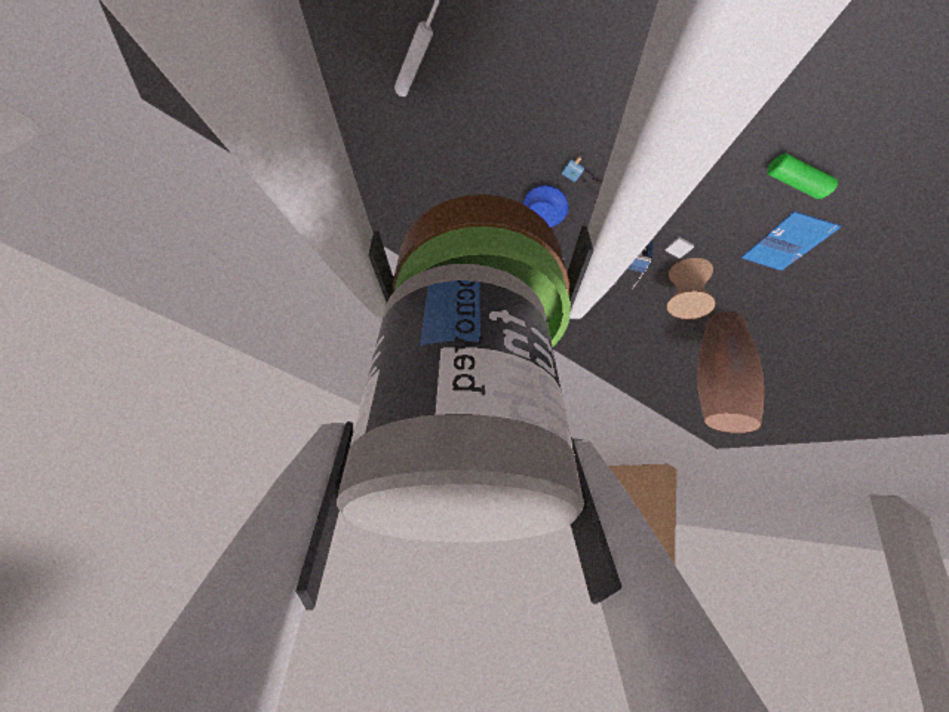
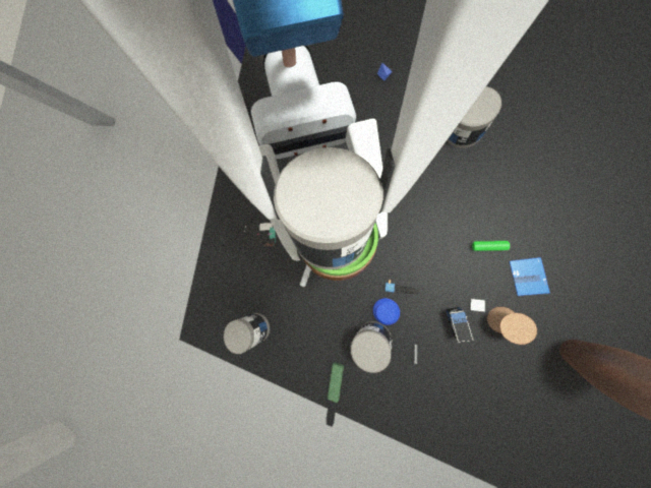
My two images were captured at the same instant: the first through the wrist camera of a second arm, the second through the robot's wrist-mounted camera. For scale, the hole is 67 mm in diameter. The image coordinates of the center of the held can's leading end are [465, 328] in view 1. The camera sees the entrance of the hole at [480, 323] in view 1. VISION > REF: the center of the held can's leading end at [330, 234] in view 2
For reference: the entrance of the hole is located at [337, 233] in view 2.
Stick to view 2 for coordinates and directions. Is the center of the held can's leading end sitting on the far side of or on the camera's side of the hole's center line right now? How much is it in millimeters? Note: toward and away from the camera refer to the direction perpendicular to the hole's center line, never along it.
Camera's side, 1 mm
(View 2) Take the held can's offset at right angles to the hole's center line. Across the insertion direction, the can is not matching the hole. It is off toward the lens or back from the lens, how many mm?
Toward the lens, 1 mm.
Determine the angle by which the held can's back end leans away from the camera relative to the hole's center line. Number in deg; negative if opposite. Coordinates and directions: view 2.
2
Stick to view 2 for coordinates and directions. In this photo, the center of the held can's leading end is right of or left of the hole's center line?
Left
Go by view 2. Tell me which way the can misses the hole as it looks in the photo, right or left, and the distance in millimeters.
Left, 6 millimeters
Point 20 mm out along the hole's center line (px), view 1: [481, 362]
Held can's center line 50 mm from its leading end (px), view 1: [462, 444]
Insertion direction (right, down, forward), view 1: [0.00, -0.80, 0.60]
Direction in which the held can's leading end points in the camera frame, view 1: [0.00, -0.77, 0.63]
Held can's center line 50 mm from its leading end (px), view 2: [328, 207]
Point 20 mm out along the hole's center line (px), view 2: [337, 225]
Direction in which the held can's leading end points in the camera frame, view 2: [0.05, 0.33, 0.94]
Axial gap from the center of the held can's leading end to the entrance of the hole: 3 mm
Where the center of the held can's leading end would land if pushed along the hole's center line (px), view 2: [330, 235]
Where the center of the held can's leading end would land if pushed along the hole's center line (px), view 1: [465, 323]
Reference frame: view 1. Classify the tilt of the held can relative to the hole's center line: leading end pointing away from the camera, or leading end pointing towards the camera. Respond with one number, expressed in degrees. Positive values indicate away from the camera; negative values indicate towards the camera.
2
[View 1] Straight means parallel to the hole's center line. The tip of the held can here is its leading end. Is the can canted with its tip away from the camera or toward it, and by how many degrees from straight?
Tip away from the camera, 2°
